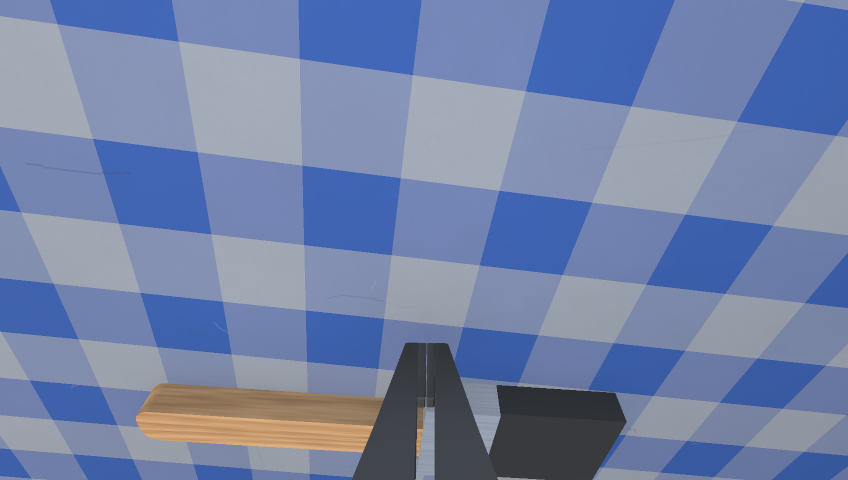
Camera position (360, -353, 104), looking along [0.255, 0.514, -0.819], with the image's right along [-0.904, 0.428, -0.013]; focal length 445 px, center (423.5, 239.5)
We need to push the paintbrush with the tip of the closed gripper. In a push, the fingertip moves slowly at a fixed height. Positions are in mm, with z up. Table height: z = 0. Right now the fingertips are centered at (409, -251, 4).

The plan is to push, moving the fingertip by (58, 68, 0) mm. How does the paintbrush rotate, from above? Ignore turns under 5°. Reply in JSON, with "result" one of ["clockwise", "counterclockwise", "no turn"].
{"result": "counterclockwise"}
